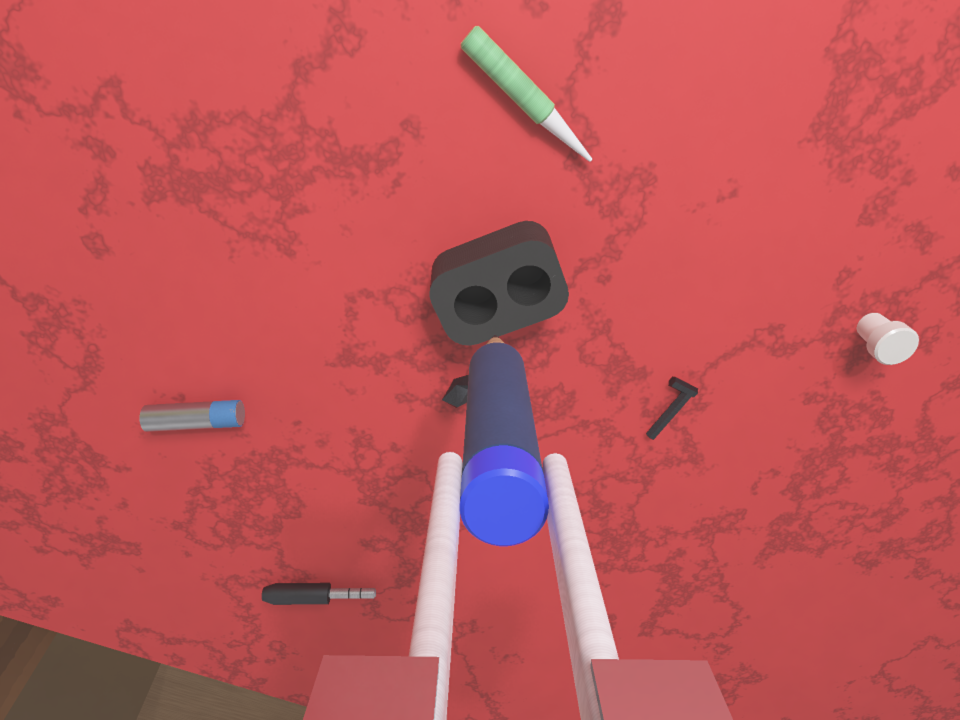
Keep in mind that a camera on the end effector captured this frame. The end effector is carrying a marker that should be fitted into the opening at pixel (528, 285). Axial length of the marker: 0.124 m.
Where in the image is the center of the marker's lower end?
(495, 337)

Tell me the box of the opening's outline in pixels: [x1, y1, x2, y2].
[506, 265, 550, 305]

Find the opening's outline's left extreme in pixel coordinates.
(507, 289)

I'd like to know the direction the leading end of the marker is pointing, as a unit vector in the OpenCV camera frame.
[0.01, -0.32, 0.95]

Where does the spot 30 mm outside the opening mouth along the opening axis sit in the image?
(535, 316)

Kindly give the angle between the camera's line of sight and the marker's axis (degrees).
17

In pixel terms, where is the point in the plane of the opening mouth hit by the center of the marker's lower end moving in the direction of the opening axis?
(490, 293)

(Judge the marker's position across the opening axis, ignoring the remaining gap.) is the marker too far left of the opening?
yes

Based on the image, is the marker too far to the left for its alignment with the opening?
Yes

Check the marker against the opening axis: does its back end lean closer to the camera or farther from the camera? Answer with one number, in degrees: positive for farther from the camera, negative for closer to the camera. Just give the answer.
-12

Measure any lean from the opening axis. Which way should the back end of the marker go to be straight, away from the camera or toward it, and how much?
Away from the camera, 12 degrees.

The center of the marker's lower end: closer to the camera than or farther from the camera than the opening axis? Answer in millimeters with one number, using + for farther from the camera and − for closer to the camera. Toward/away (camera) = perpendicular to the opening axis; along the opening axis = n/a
0.5
